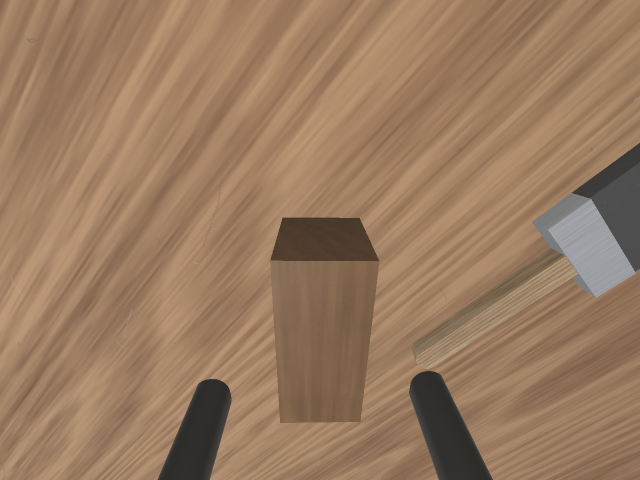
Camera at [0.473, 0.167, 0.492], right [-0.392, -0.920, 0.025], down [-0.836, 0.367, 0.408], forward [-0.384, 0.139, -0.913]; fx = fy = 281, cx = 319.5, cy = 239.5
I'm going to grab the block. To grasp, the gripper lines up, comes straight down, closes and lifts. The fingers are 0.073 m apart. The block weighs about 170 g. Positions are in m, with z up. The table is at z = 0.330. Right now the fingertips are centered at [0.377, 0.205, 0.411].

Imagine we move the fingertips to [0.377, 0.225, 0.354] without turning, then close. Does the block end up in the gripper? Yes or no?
No
